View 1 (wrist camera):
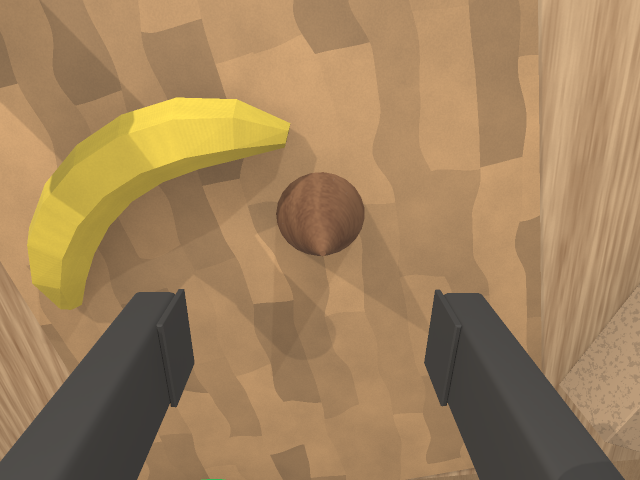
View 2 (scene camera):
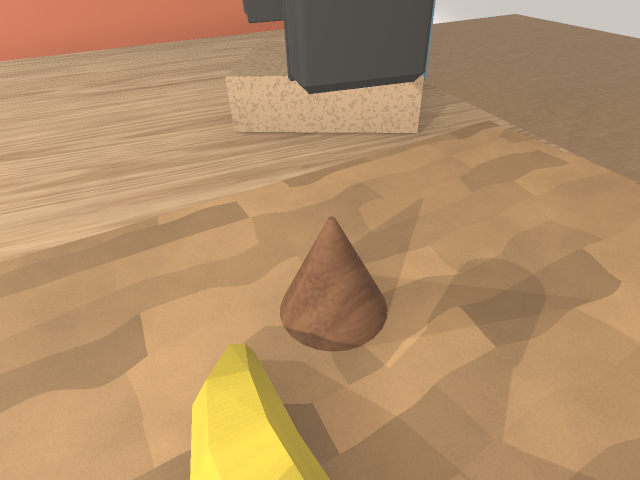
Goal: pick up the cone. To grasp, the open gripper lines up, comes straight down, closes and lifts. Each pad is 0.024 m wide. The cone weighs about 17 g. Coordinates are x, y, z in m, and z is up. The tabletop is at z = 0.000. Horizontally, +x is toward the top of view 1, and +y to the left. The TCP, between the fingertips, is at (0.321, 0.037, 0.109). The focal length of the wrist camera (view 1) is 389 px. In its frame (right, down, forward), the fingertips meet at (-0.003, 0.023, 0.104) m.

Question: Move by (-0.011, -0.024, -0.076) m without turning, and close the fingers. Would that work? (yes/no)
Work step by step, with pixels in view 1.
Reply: Open fingertips: (293, 247) and (432, 248)
Their height above the table: 0.033 m
Way in: clear.
The fingers overlap it by 0.014 m from their tips.
Width at the pads: 0.015 m
Once gripped, the pads press on it about 25° from head-on.
Weight: about 17 g
Center of mass: (321, 224), 0.000 m horizontally from the middle of where it's gripped
The pads can hold that.
Answer: yes

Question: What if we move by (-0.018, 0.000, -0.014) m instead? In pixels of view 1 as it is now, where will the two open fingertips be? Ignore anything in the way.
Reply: (210, 348) and (410, 348)

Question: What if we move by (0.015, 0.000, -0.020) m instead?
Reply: (203, 244) and (415, 245)

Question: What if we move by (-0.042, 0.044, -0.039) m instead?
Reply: (119, 358) and (281, 358)
